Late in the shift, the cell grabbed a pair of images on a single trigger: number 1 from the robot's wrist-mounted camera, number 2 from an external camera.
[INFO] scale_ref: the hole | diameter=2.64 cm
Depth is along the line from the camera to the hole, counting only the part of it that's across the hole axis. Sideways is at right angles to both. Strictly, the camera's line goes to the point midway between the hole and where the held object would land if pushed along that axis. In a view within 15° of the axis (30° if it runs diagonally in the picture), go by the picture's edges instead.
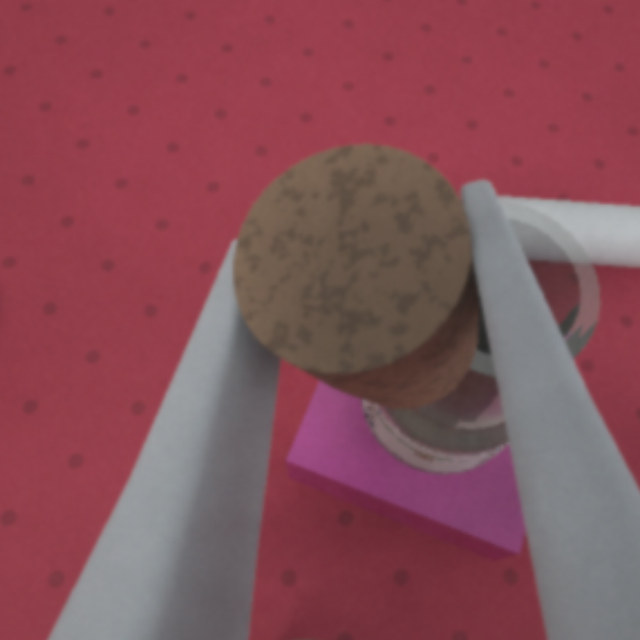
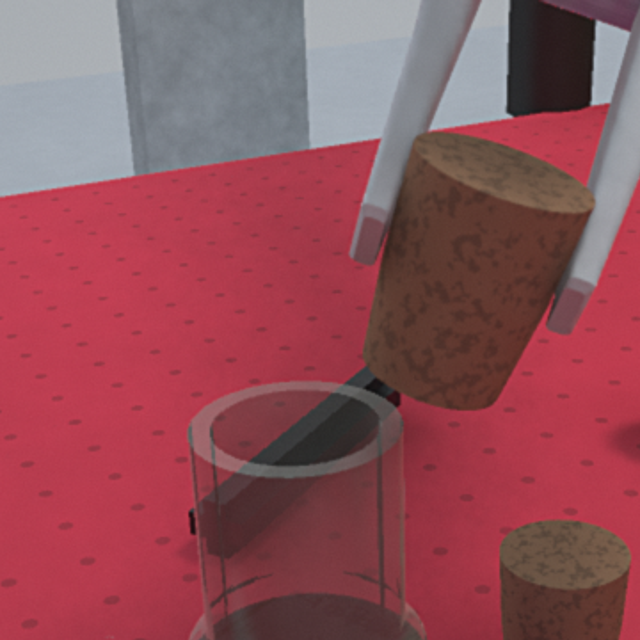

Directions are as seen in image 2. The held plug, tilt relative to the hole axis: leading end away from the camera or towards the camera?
away

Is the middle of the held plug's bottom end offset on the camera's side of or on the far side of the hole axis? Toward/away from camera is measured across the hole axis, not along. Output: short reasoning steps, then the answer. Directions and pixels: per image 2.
Image 2: leading end at [430, 372], hole at [295, 425]
Image 1: leading end at [404, 336], hole at [505, 284]
Let g be the gap along the axis, d the offset away from image 2's camera, and s the offset to the right in image 2
s ≈ 21.2 mm
In image 2 it looks 7.2 mm out along the axis: 0.9 g + 0.44 d - 0.03 s = 7.2
In image 1 it looks -14.7 mm out along the axis: 0.48 g - 0.55 d - 0.68 s = -14.7
Solving: g = 5.9 mm, d = 5.7 mm
Final answer: far side

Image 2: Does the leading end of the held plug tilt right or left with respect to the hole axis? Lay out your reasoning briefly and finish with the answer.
Leading end at [430, 372]
30 mm back along its center line: [495, 195]
If it were straight, that would be at [430, 184]
The difference has a component of 64.6 px right
At about 6.88 px/mm, that's 64.6 / 6.88 = 9.4 mm
Its rear end leans asin(9.4 / 30) = 18° that way, so its leading end points left
Final answer: left
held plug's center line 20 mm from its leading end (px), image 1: [375, 293]
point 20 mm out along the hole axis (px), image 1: [539, 228]
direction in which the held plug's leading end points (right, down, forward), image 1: [0.24, 0.37, 0.90]
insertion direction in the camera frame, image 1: [-0.08, 0.43, 0.90]
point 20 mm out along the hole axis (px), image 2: [289, 304]
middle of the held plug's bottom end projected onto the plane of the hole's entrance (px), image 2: [430, 406]
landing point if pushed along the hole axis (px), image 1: [400, 349]

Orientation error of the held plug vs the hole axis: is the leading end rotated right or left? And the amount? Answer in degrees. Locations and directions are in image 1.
14° right

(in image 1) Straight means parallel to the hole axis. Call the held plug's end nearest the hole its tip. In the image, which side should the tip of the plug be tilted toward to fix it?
Left
